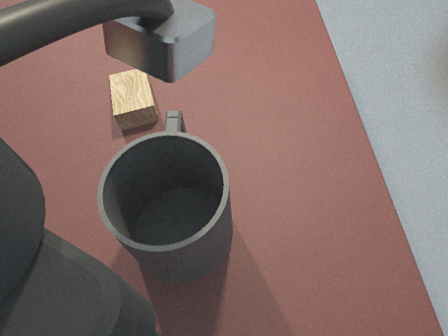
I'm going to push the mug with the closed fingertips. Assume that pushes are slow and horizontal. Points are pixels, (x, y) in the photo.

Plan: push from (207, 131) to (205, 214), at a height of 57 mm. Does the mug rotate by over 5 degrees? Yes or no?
Yes
